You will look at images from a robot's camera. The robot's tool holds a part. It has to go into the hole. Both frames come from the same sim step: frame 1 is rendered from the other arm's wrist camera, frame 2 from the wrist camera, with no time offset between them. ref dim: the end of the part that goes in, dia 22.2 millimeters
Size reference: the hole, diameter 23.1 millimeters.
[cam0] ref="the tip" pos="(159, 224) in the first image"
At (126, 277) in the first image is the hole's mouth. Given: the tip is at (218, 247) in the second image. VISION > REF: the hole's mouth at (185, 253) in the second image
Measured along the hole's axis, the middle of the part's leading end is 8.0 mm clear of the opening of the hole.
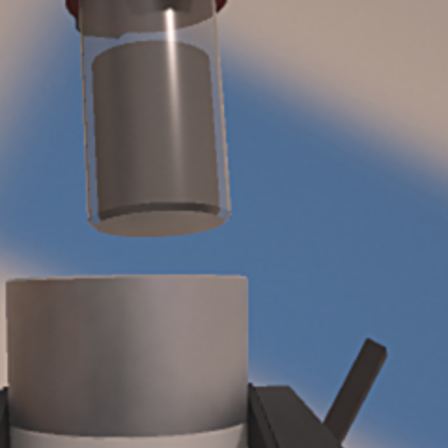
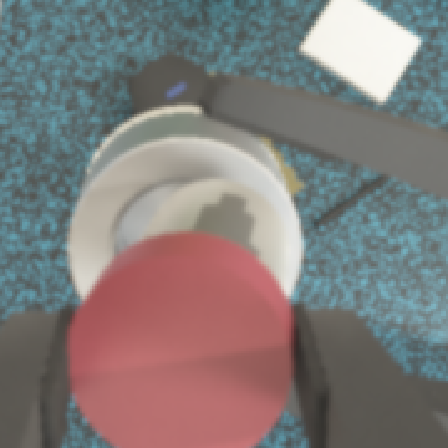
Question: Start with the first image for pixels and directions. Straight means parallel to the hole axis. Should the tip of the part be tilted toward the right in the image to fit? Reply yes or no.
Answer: no
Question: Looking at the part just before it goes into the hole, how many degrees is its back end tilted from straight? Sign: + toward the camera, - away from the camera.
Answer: -7°
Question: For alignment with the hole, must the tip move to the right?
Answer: no
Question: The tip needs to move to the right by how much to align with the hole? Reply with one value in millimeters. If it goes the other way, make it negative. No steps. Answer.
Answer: -5
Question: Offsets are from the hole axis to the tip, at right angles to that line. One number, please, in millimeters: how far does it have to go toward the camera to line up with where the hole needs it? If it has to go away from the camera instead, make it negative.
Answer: -3 mm
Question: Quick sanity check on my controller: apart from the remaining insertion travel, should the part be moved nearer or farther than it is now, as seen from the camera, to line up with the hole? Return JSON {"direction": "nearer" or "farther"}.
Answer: {"direction": "farther"}
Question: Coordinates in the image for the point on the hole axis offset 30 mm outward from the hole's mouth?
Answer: (124, 92)
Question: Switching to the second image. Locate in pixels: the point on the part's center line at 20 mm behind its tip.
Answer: (204, 287)
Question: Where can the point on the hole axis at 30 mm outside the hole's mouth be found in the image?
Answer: (186, 319)
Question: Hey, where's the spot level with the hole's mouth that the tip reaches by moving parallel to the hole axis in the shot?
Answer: (216, 232)
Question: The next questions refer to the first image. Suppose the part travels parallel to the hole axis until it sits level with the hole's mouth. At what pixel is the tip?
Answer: (160, 276)
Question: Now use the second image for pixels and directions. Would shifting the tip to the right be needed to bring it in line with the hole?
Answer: no
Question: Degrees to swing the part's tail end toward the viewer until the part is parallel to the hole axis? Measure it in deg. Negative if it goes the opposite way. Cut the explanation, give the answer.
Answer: -1
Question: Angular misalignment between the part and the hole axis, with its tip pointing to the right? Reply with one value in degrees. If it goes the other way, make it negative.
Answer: 7
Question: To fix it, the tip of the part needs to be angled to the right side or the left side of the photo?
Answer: It needs to be angled to the left side.
